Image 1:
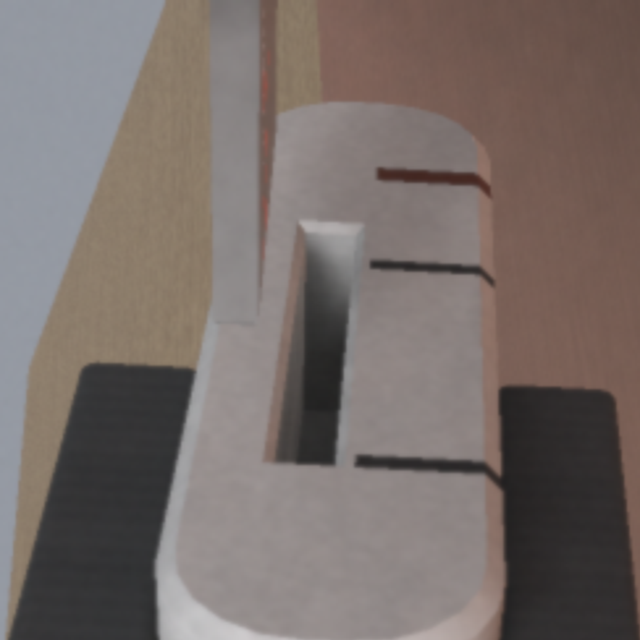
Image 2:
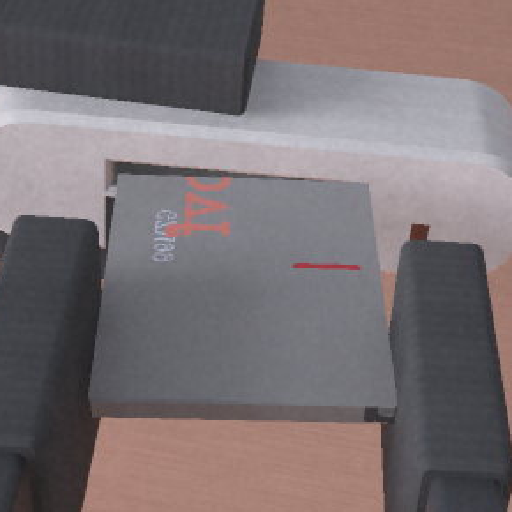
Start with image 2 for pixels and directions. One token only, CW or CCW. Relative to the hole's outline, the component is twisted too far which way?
CCW
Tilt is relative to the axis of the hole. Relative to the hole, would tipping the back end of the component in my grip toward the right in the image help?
No
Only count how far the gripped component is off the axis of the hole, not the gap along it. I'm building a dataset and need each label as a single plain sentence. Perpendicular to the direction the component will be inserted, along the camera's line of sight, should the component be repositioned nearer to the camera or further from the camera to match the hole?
It should be repositioned further from the camera.
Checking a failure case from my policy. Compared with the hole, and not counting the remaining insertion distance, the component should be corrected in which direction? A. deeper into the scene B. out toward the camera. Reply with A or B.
A
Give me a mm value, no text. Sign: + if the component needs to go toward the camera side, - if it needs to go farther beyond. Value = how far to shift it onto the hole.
-4
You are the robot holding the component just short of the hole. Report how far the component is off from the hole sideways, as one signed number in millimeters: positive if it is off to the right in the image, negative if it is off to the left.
+1 mm
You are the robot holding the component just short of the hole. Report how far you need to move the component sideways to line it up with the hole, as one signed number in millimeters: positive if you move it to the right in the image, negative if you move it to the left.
-1 mm
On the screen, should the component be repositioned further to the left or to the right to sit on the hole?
It should be repositioned further to the left.
